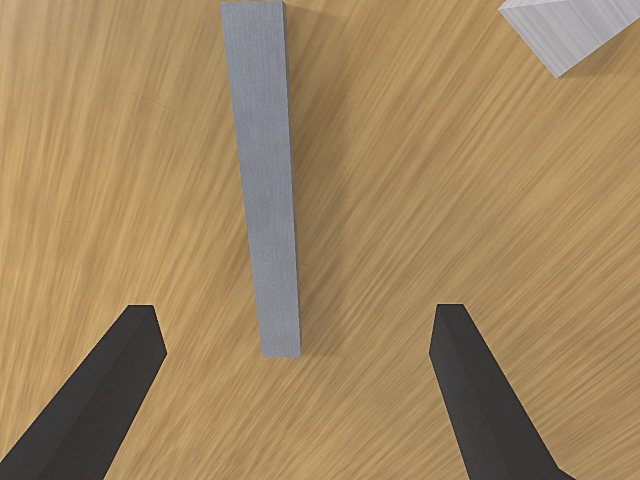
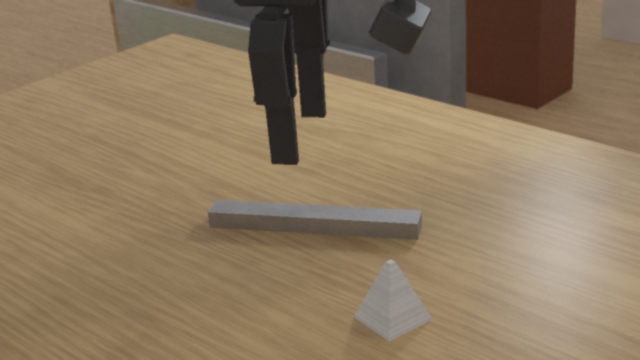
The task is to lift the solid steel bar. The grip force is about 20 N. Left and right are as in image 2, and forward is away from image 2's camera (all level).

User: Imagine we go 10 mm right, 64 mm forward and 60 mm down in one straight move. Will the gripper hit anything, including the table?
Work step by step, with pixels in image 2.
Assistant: Path of the gripper's tip: (300, 137) to (319, 171)
Height above the table: 87 mm to 27 mm
Nothing is in the way.
Answer: No
